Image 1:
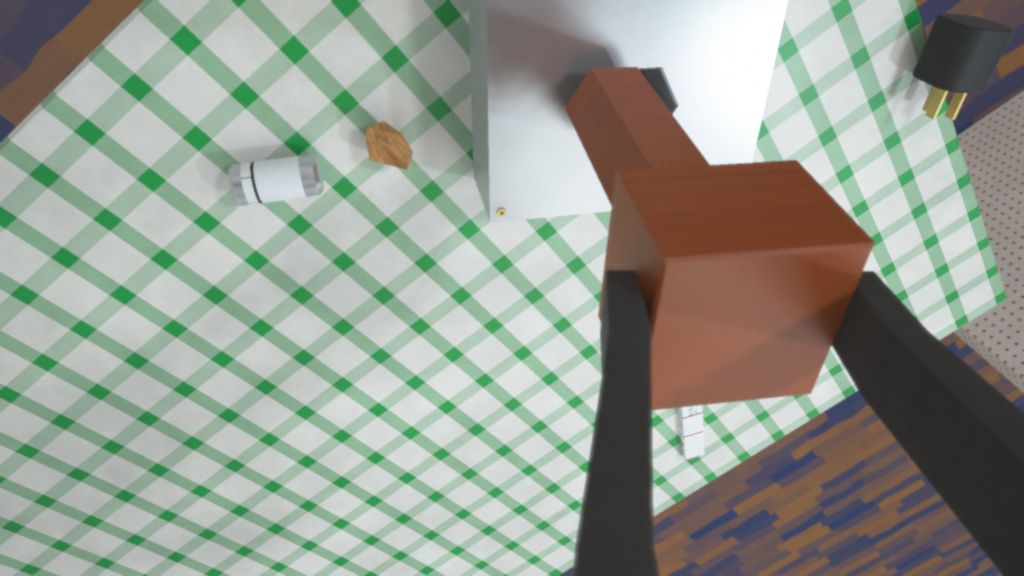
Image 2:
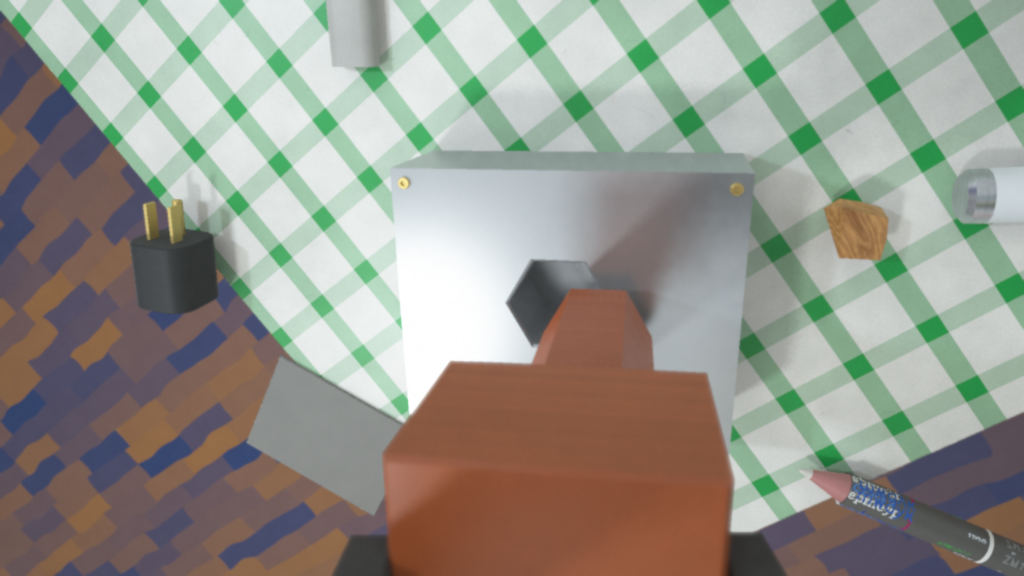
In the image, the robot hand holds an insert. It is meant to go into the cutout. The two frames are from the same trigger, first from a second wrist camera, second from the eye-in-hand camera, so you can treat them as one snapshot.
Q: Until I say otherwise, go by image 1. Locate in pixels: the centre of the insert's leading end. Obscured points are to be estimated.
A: [609, 105]
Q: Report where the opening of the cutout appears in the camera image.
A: [635, 108]
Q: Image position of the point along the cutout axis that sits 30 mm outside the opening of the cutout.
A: [659, 134]
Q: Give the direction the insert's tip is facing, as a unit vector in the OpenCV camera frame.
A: [-0.15, -0.63, 0.76]
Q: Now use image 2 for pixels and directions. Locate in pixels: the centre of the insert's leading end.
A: [597, 333]
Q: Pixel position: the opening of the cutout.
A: [558, 305]
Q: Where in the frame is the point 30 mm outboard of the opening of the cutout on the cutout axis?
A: [543, 335]
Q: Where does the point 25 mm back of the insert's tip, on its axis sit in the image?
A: [593, 357]
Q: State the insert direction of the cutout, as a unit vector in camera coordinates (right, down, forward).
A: [0.22, -0.33, 0.92]
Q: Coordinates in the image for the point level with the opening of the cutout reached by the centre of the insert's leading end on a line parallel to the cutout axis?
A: [600, 323]
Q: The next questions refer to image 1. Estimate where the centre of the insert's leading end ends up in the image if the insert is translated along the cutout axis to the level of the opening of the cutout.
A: [601, 97]
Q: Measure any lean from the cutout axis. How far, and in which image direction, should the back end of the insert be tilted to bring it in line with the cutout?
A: 3° to the right
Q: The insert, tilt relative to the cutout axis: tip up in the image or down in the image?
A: up
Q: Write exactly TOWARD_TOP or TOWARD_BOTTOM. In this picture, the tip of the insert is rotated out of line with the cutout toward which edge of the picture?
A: TOWARD_TOP
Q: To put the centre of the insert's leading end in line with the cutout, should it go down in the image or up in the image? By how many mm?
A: 6 mm down
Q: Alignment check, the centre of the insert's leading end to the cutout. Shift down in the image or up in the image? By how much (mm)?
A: 6 mm down
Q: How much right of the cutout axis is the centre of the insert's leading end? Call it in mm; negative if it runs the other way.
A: -16
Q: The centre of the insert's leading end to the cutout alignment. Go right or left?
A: right
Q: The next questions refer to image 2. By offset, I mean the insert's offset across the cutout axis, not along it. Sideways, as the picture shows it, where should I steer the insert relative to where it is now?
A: Further left
